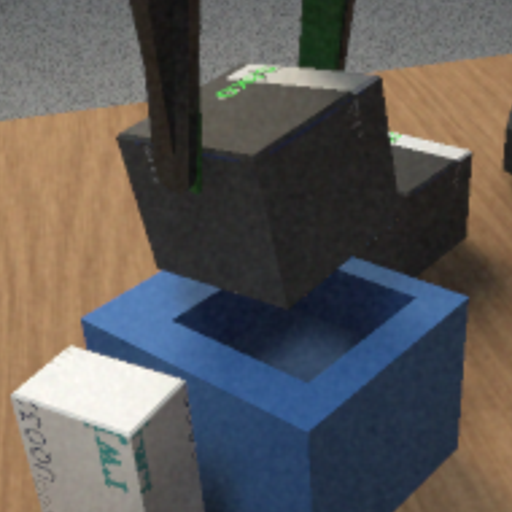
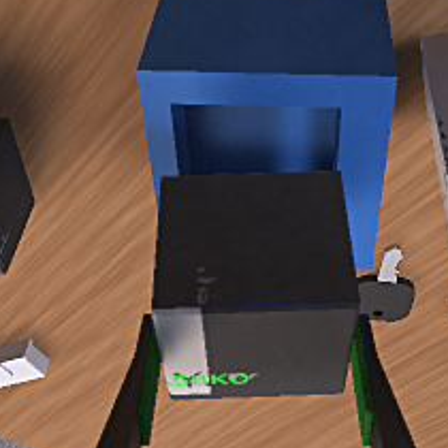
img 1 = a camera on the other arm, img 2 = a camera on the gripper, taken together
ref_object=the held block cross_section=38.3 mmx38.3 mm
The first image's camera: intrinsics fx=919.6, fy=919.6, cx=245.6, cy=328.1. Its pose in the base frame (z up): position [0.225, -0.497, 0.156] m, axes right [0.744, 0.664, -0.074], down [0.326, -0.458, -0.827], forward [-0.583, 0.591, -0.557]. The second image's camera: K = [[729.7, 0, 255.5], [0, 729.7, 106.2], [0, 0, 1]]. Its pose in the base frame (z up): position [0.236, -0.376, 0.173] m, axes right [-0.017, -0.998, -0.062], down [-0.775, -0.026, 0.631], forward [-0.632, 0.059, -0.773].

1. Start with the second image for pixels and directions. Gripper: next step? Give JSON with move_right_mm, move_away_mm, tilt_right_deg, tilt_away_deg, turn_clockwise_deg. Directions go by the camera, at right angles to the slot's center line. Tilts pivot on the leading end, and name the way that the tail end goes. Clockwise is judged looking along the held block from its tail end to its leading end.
{"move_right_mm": -0.1, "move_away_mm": -3.7, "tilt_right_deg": -6, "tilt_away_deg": -6, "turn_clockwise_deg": -1}
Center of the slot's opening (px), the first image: (294, 309)
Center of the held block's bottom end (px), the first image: (278, 246)
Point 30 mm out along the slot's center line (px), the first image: (287, 186)
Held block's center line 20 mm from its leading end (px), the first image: (259, 162)
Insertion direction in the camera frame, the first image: [0.07, 0.83, 0.56]
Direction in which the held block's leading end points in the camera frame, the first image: [0.21, 0.81, 0.55]
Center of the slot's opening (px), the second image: (256, 167)
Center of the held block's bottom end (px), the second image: (251, 223)
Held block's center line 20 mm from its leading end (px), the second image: (254, 301)
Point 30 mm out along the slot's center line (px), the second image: (247, 266)
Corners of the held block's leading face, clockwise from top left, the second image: (165, 175), (336, 170), (325, 264), (179, 269)
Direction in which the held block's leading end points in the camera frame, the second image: [-0.03, -0.71, 0.70]
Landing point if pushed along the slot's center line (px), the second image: (255, 178)
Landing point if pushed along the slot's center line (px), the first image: (282, 303)
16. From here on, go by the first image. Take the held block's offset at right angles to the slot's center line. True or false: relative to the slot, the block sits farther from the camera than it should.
True
